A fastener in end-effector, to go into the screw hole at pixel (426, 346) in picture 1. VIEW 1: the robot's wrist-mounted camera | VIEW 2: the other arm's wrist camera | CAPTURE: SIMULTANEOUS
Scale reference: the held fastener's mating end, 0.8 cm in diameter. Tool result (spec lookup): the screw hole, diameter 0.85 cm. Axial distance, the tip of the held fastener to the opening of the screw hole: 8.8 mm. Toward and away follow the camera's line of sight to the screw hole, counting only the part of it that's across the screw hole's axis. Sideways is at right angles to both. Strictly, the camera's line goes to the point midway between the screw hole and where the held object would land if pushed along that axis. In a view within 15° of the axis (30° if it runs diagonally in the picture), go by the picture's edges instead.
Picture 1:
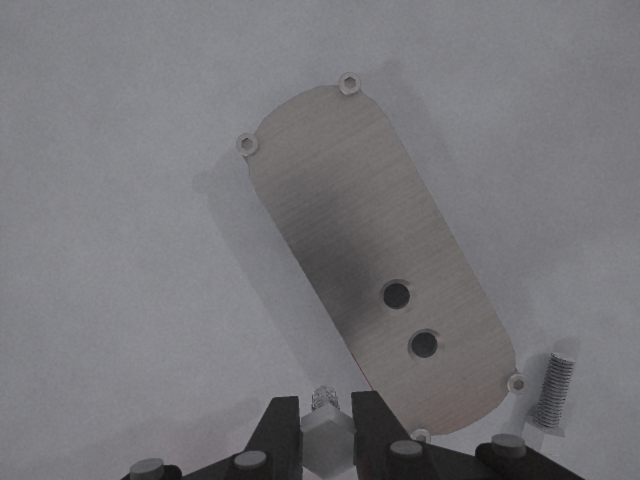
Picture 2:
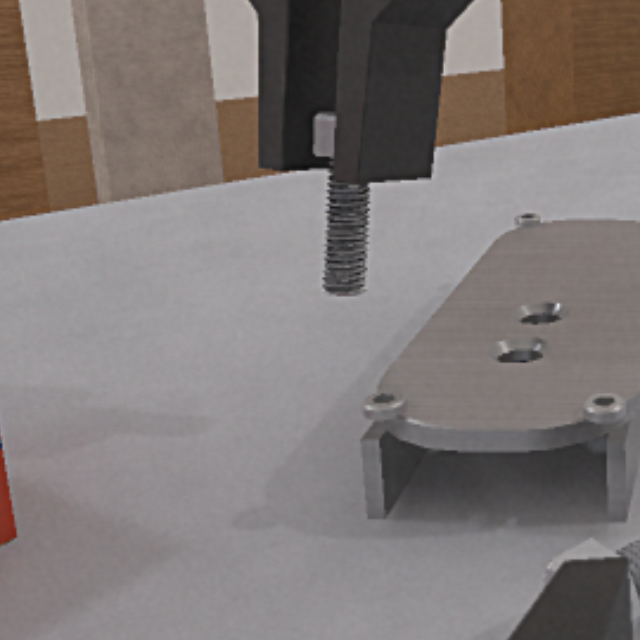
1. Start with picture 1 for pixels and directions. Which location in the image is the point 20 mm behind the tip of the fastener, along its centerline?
(326, 424)
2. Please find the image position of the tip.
(324, 398)
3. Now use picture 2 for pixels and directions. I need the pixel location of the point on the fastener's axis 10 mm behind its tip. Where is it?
(346, 240)
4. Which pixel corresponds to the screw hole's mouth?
(519, 349)
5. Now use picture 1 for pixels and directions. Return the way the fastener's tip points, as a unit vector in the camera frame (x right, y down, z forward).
[-0.01, 0.07, 1.00]
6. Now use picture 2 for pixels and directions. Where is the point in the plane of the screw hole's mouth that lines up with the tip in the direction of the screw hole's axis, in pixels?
(347, 335)
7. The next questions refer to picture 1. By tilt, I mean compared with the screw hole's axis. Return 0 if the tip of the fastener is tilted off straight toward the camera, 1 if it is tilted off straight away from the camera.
1
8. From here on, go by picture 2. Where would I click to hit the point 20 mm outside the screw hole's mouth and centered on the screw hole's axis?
(515, 246)
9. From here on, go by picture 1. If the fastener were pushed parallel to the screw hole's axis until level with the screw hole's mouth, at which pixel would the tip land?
(324, 385)
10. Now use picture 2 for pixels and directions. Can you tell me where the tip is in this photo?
(344, 292)
